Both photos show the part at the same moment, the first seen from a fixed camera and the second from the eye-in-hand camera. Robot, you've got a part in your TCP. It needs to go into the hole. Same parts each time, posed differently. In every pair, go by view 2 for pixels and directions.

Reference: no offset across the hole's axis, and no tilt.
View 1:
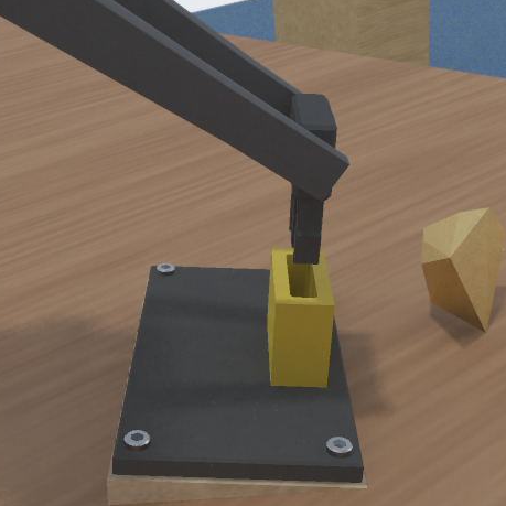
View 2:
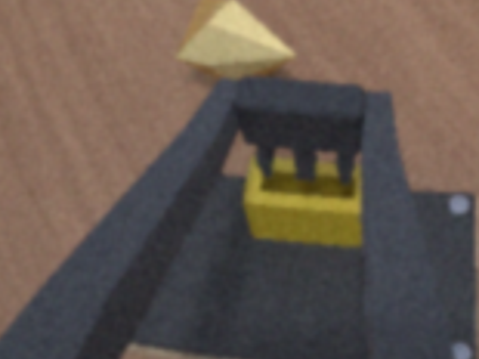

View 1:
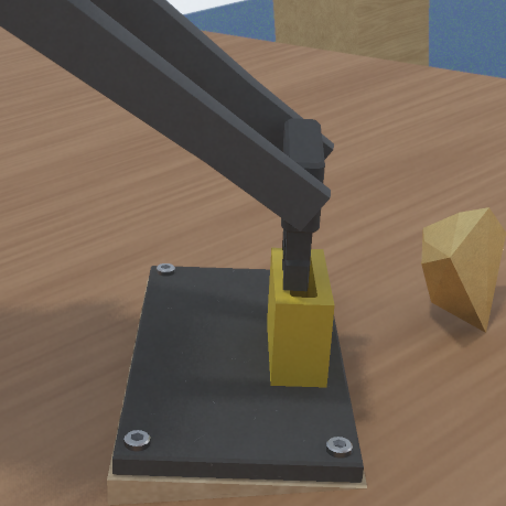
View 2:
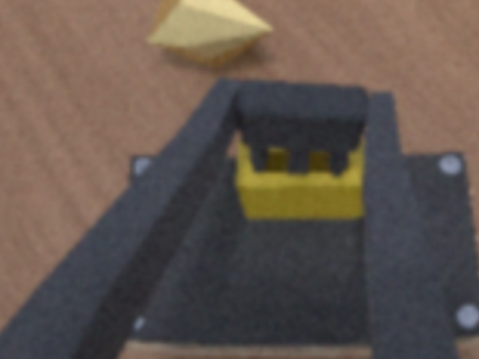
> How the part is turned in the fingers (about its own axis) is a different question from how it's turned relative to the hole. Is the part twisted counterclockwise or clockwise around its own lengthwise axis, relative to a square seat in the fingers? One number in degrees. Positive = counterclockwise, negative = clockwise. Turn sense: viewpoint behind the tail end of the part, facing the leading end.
+5

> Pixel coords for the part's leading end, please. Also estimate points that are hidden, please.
(297, 165)

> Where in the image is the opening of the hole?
(300, 161)

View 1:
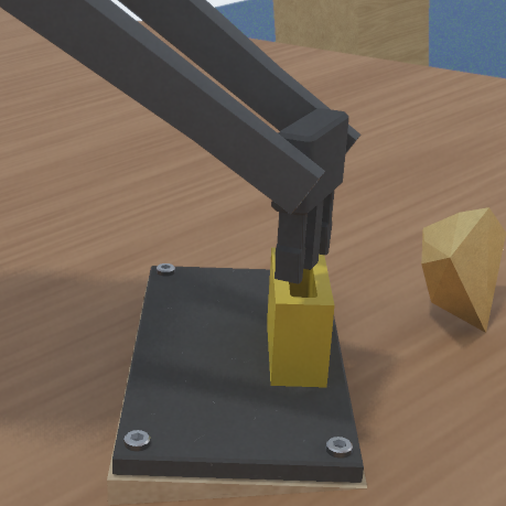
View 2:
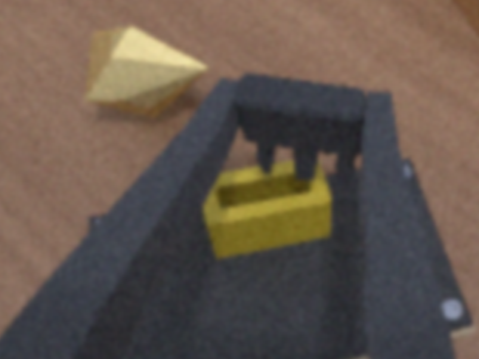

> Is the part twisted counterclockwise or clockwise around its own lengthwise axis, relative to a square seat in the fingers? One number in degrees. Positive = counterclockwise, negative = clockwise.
-4

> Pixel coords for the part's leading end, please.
(307, 170)

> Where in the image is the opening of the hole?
(263, 189)

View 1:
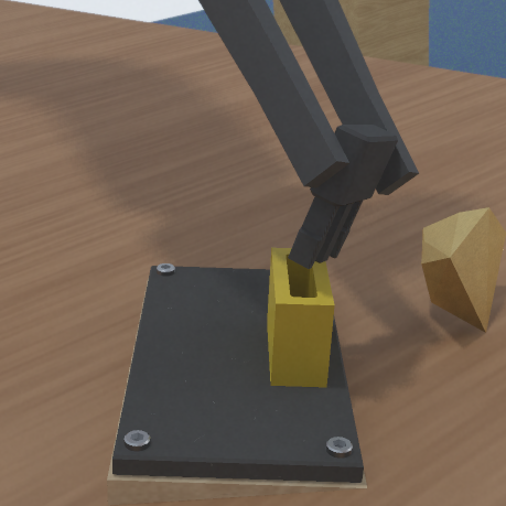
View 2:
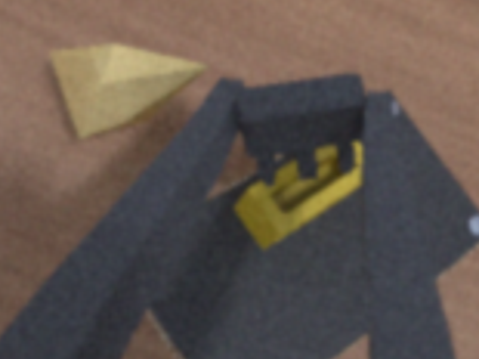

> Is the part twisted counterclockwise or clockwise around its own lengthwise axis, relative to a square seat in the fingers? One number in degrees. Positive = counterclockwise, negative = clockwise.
+16

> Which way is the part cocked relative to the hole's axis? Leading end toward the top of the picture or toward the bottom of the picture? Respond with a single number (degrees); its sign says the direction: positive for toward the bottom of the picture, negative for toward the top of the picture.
+11

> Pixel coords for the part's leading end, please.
(307, 170)

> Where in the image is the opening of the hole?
(315, 180)

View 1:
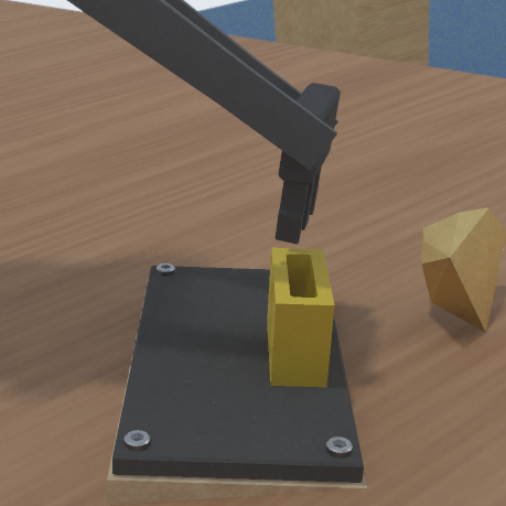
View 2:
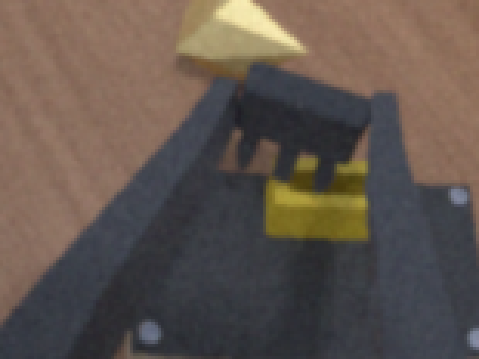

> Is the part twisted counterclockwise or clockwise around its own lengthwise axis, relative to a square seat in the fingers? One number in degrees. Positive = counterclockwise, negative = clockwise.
-7

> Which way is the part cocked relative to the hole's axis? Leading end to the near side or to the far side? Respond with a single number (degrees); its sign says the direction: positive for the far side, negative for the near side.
-5

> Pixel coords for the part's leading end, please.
(281, 172)

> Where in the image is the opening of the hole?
(336, 183)

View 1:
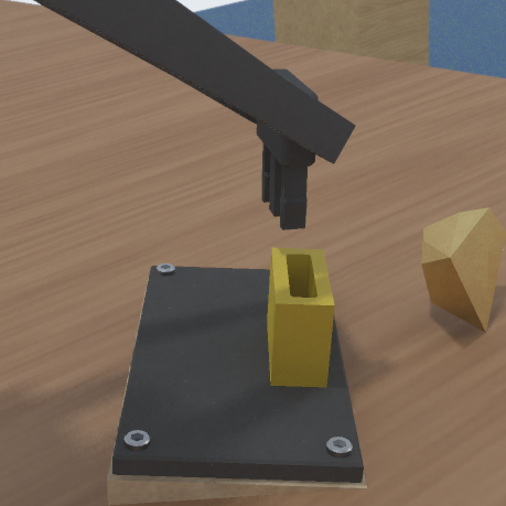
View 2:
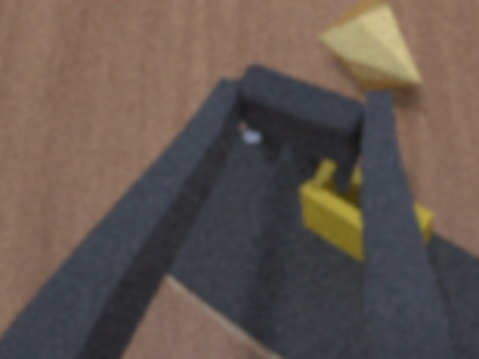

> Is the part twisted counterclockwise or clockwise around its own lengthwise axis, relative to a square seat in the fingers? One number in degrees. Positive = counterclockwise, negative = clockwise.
-18

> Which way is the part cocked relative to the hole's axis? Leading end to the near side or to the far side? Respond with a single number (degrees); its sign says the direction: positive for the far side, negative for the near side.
+1

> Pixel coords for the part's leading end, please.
(309, 168)

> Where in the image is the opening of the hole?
(366, 202)
